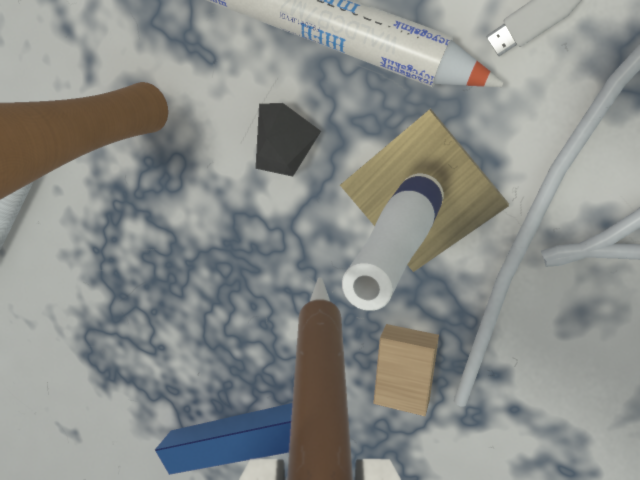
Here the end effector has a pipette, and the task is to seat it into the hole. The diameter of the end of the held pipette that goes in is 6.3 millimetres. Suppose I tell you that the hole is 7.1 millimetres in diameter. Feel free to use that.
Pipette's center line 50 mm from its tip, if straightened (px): (225, 401)
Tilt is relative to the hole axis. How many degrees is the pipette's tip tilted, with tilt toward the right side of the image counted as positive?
-18°
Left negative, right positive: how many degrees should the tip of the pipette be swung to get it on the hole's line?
18°
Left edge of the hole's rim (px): (353, 286)
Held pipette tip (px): (320, 279)
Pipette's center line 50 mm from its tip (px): (320, 404)
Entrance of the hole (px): (366, 288)
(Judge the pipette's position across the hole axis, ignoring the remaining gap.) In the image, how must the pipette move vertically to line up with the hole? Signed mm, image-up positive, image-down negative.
-6 mm
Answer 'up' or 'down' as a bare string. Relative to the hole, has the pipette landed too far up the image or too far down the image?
up
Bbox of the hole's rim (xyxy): [353, 275, 379, 300]
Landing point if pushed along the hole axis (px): (334, 261)
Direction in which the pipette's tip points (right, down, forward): [0.00, -0.35, 0.94]
